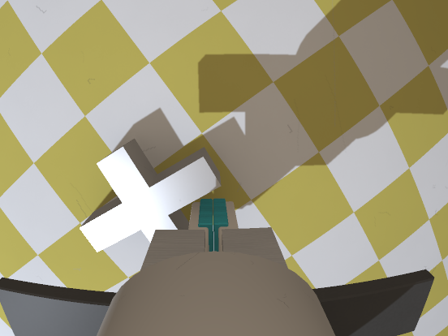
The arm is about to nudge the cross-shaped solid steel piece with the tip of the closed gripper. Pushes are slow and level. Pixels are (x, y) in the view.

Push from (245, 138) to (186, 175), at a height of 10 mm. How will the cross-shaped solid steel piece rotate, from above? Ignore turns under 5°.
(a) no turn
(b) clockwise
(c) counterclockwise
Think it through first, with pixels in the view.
In the view, it goes mostly left.
The center of mass is at (149, 200).
The push's line passes through the center of mass.
Pushing left, through the center of mass, slides it with almost no turn.
Answer: a
